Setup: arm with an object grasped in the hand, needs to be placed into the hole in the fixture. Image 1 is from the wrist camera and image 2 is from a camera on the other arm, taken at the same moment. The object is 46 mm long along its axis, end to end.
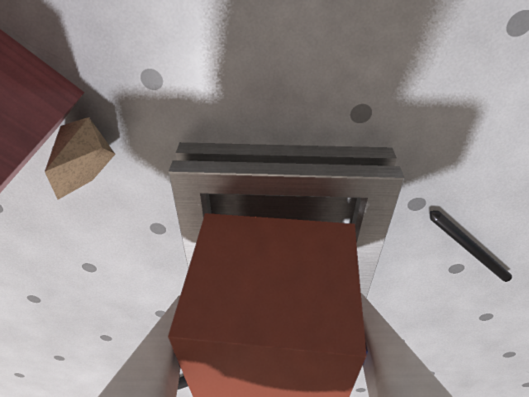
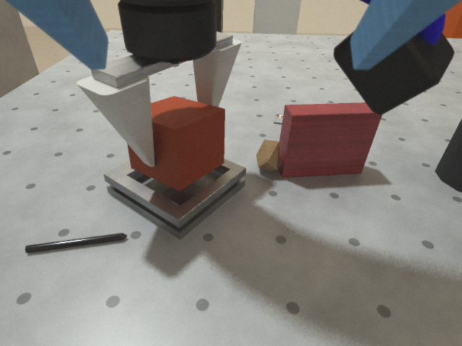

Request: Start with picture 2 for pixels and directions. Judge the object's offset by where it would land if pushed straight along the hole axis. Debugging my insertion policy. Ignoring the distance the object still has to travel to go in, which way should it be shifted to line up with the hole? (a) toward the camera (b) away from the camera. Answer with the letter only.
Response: a
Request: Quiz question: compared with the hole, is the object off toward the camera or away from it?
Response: Away from it
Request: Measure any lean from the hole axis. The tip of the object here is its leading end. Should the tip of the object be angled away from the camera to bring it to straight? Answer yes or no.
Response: yes
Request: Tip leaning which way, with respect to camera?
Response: Toward the camera.
